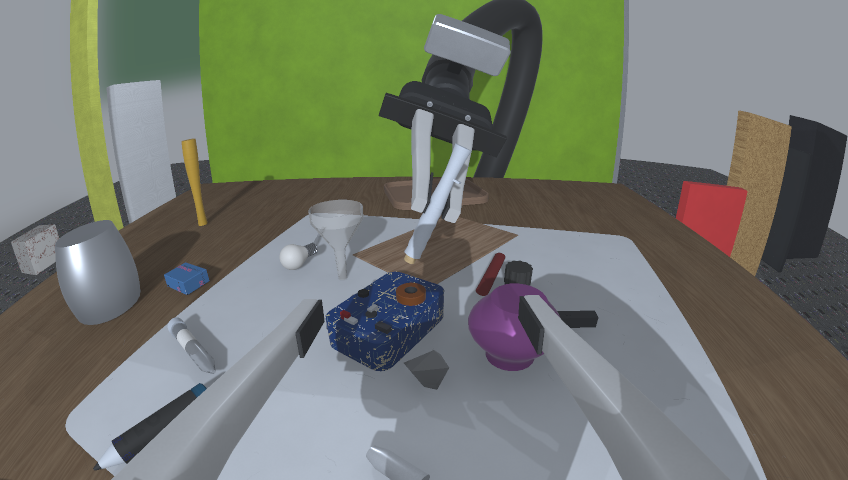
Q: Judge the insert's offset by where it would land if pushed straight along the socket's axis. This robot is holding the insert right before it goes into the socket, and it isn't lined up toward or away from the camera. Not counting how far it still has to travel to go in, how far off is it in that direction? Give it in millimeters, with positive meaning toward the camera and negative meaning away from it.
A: +3 mm
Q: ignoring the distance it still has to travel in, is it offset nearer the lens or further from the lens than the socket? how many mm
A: nearer the lens, 3 mm
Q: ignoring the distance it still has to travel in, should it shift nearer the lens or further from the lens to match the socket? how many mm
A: further from the lens, 3 mm
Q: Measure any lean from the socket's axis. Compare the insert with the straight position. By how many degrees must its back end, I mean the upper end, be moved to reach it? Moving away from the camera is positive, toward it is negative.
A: -2°
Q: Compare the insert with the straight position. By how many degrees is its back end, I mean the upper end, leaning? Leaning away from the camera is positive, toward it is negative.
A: +2°
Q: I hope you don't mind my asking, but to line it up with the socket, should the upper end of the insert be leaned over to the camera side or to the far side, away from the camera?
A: Camera side
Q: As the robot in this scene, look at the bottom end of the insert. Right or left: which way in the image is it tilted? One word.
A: left
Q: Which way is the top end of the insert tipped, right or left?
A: It's tipped right.
